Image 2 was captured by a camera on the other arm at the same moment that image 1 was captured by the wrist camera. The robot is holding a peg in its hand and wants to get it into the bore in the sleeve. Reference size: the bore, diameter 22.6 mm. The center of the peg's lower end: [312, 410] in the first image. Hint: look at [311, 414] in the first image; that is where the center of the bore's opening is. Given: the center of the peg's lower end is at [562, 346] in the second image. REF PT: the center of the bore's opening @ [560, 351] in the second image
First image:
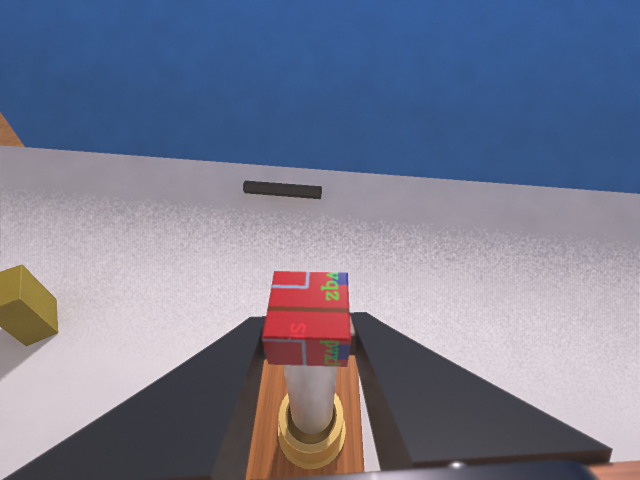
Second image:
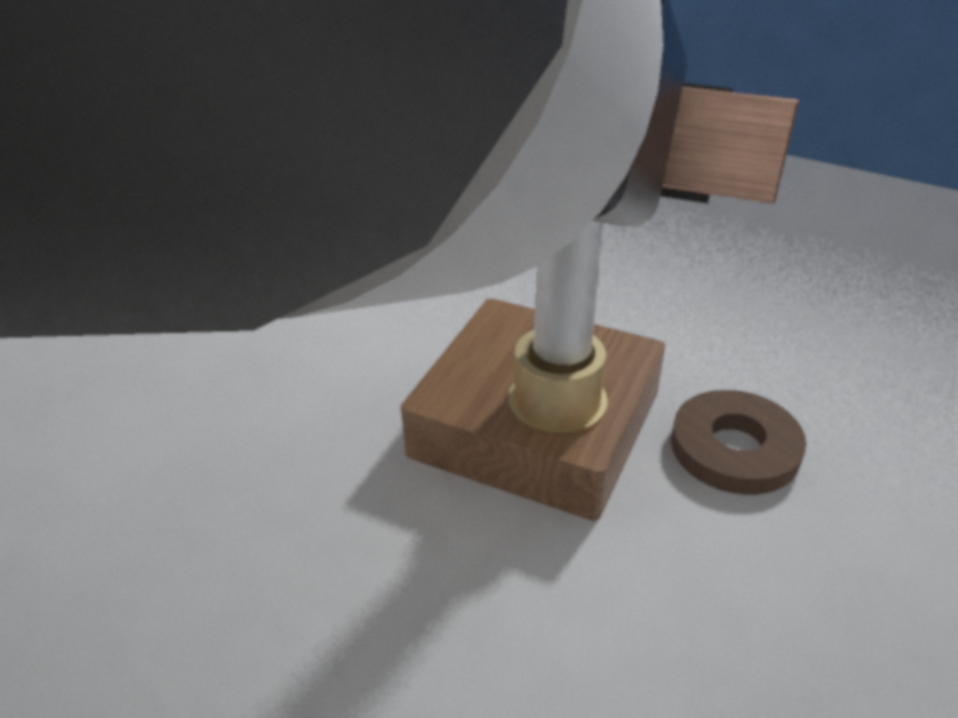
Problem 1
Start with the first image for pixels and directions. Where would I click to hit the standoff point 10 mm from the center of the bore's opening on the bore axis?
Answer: [310, 406]
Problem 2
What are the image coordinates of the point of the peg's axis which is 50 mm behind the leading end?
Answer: [310, 362]
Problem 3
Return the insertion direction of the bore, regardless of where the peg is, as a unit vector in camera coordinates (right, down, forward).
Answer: [0.00, 0.72, 0.69]
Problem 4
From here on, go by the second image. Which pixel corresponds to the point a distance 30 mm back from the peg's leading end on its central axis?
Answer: [567, 270]
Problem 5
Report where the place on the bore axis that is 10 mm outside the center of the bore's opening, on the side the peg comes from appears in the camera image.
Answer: [561, 327]
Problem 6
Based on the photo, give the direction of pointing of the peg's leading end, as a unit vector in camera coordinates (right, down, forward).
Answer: [0.02, 0.77, 0.64]
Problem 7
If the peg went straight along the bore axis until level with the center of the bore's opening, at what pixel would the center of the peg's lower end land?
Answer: [562, 349]
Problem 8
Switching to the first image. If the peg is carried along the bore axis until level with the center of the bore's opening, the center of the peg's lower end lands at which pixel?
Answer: [312, 411]
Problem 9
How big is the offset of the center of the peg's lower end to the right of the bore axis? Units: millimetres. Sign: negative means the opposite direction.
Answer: +1
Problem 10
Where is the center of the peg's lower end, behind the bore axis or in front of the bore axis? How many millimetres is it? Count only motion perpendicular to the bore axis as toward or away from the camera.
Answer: behind, 1 mm
